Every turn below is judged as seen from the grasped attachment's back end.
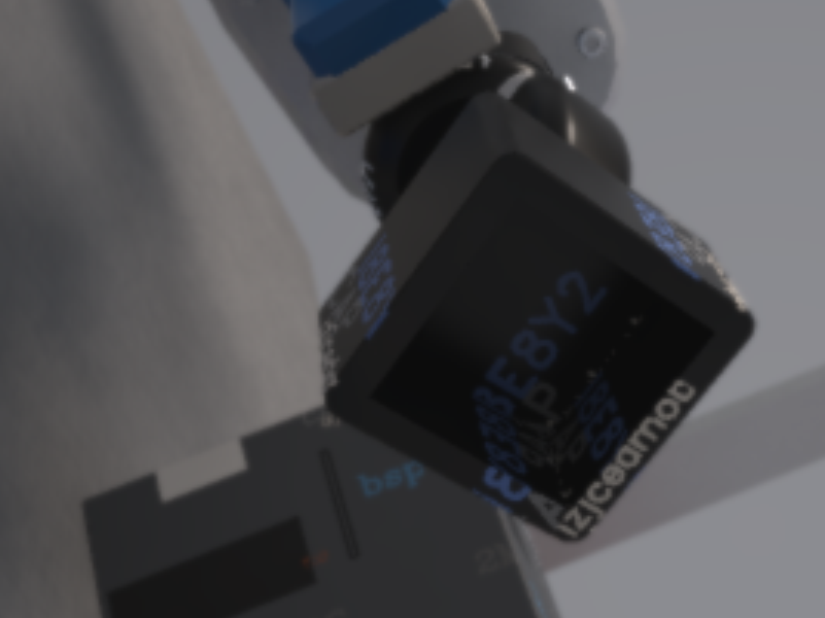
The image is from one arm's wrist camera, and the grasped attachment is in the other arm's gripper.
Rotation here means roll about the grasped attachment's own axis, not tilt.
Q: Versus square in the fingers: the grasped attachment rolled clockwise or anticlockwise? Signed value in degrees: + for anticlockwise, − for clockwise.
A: -22.7
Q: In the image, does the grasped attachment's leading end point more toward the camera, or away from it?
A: Toward
